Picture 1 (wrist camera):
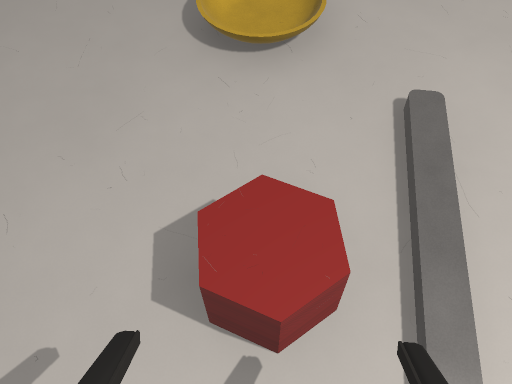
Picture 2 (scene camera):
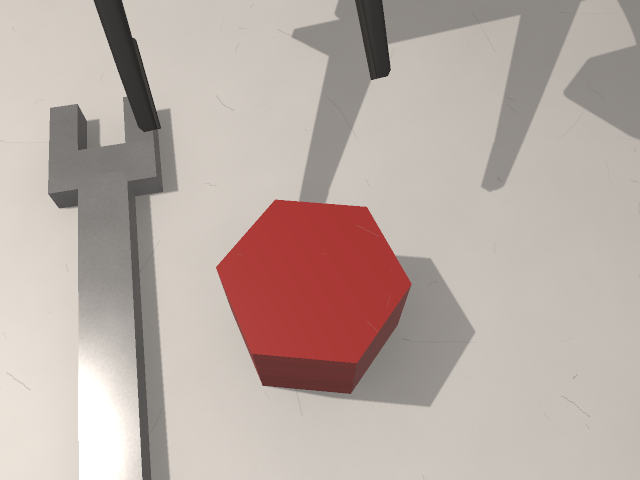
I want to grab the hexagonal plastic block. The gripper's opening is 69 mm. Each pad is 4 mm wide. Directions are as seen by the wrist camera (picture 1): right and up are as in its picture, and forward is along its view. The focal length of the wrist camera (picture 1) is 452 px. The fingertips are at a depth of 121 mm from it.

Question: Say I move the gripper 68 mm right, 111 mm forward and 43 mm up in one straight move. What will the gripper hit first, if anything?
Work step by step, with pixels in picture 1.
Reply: Path of the gripper's tip: [267, 341] to [395, 187]
Height above the table: 69 mm to 2 mm
After 60 mm, a finger hits the hexagonal plastic block at [249, 251].
Answer: The hexagonal plastic block
